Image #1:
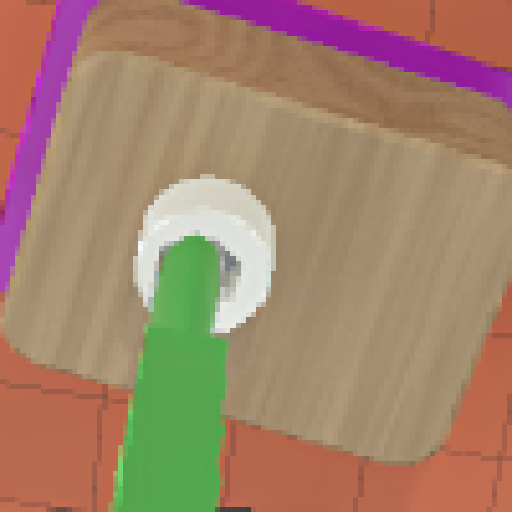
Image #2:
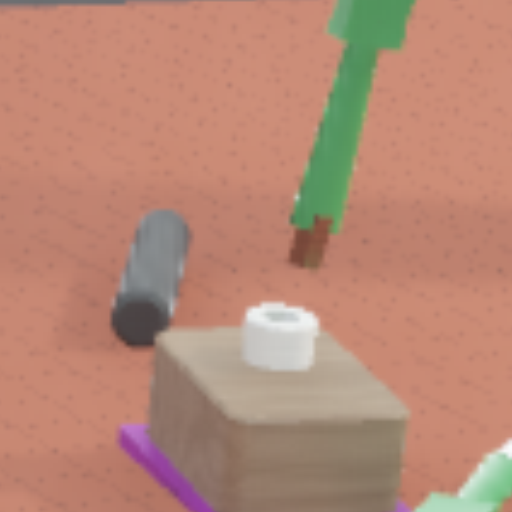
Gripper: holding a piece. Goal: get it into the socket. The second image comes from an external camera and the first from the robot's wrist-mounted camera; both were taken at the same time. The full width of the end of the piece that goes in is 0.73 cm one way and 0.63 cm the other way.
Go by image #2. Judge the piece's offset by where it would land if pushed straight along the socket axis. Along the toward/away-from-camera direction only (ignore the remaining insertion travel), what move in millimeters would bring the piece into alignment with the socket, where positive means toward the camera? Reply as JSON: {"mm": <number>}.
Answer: {"mm": 3.6}
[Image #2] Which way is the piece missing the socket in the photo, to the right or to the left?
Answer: It's missing it to the right.
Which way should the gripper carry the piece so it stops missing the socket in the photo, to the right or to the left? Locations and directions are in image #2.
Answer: It should carry it to the left.
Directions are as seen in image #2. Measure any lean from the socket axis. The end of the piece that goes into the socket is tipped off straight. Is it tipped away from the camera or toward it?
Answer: toward
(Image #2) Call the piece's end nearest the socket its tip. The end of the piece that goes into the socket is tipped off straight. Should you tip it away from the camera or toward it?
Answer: away
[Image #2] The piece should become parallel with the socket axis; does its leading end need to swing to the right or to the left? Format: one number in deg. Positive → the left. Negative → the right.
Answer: -8.5
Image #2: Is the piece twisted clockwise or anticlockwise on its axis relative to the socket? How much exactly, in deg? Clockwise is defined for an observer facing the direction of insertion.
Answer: Anticlockwise, 4.9°
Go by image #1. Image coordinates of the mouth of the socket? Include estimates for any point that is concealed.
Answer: (203, 273)
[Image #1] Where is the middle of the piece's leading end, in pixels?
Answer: (189, 269)
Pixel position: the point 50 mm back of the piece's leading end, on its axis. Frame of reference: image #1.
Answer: (166, 448)
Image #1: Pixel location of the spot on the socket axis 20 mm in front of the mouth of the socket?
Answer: (190, 366)
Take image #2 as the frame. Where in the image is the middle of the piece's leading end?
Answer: (303, 264)
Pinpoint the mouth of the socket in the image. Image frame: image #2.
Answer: (281, 316)
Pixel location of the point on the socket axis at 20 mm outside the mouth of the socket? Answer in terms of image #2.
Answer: (293, 211)
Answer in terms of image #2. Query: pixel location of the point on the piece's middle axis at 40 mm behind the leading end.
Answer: (361, 51)
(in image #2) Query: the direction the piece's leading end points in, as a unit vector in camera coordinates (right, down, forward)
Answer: [-0.24, 0.87, 0.43]
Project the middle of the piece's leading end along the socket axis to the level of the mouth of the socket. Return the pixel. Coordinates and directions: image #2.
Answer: (298, 312)
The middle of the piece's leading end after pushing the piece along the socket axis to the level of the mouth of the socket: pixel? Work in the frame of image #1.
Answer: (195, 229)
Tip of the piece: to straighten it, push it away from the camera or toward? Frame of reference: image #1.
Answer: Toward
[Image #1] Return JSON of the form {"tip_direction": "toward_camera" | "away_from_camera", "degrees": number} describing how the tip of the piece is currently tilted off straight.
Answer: {"tip_direction": "away_from_camera", "degrees": 9.8}
